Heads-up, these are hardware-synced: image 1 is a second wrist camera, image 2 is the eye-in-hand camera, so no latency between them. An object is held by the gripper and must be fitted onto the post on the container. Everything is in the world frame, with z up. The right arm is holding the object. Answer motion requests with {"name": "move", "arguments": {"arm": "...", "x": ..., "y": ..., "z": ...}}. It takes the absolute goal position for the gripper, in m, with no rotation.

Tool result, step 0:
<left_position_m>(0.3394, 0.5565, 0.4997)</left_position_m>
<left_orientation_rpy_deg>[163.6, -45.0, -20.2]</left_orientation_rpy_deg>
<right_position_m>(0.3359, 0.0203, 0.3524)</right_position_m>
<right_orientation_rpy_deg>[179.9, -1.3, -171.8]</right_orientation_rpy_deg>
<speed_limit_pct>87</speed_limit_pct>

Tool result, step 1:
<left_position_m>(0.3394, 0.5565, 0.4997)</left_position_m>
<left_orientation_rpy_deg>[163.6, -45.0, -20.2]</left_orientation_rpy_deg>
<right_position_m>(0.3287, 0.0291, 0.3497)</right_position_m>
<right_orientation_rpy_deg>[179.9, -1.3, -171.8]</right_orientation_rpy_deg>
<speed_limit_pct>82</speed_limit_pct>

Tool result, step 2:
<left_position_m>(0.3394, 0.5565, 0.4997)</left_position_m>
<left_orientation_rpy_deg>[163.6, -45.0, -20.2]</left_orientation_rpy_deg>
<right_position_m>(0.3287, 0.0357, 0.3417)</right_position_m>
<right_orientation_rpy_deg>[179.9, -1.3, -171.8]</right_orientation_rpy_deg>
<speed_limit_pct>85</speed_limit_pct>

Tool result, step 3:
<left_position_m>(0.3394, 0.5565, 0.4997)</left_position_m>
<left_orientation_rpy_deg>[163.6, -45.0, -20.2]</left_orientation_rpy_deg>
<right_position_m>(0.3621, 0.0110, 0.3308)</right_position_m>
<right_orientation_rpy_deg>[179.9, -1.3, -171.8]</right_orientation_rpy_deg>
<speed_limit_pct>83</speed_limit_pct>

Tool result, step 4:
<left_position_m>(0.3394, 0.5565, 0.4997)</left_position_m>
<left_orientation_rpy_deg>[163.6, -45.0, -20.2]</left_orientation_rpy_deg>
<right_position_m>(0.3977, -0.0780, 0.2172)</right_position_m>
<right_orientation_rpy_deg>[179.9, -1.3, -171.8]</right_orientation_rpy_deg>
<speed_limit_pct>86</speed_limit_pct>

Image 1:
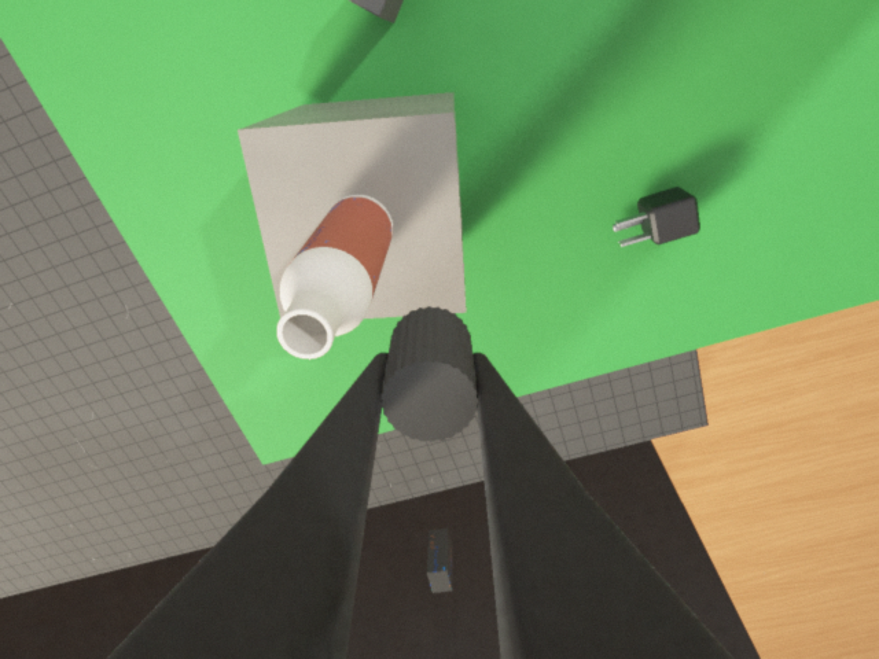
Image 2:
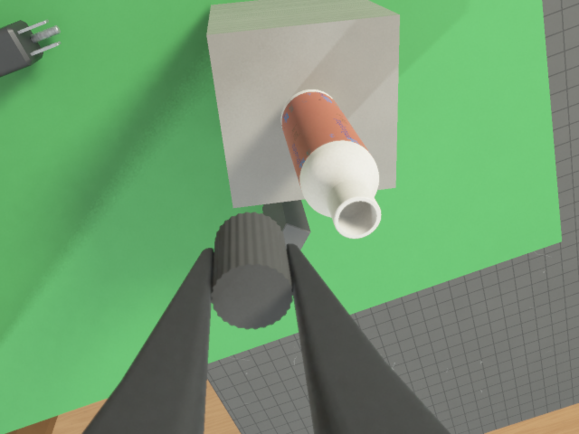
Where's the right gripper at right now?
(0.3977, -0.0780, 0.2172)
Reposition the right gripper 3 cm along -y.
{"name": "move", "arguments": {"arm": "right", "x": 0.3977, "y": -0.1080, "z": 0.2172}}
